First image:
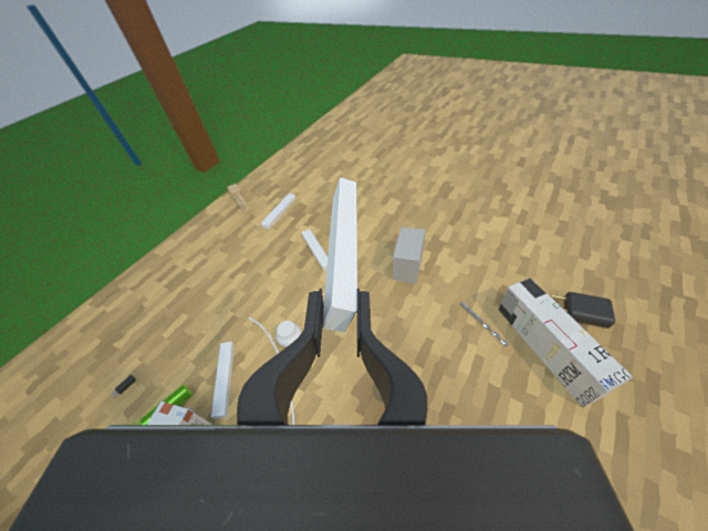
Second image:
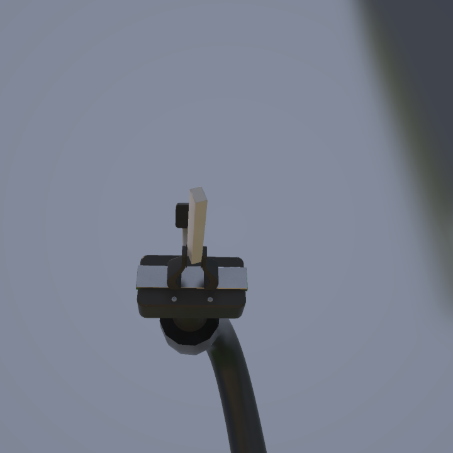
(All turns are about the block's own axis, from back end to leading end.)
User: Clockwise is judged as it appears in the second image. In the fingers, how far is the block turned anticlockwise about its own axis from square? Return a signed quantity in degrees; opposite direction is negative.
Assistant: 19
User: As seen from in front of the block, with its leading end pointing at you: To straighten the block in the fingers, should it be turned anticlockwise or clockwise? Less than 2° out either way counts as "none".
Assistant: Clockwise
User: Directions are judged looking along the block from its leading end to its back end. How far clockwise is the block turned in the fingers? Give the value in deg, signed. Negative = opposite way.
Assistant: -19
